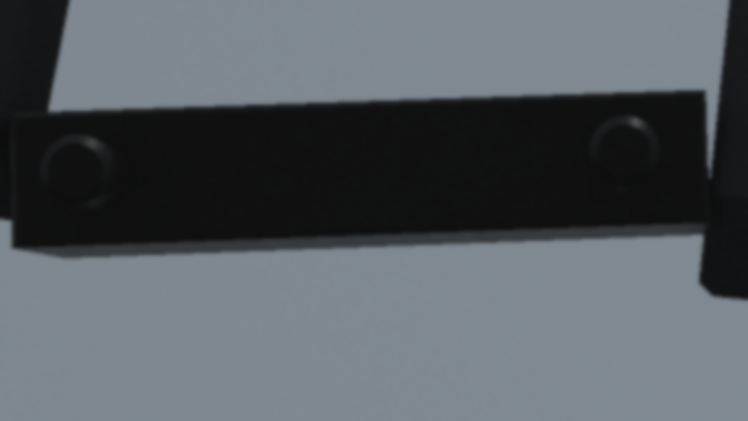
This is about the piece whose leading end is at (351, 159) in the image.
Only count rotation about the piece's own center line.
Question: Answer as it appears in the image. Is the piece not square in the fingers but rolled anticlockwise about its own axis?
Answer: Yes

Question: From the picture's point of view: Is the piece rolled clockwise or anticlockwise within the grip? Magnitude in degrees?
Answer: Anticlockwise, 8 degrees

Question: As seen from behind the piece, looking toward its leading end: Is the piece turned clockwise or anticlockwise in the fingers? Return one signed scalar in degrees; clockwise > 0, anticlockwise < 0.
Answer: 8

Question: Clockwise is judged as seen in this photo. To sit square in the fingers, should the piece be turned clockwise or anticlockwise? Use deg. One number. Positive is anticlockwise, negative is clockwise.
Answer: -8
